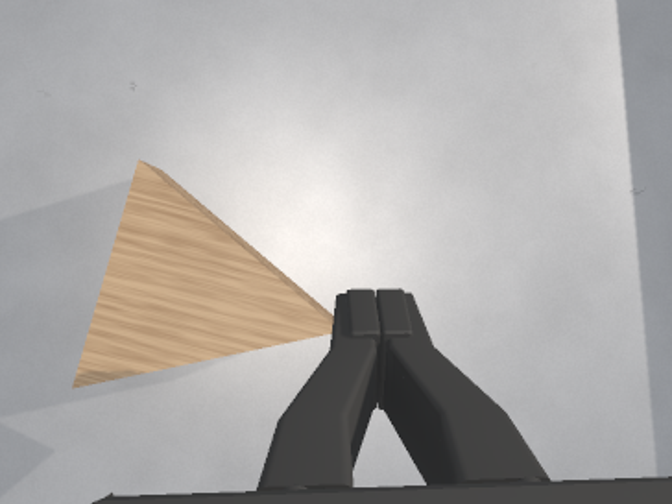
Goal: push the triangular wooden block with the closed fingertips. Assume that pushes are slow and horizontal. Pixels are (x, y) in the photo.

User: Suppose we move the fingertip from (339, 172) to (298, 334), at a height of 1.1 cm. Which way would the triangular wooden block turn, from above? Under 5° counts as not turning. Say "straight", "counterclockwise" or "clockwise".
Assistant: clockwise
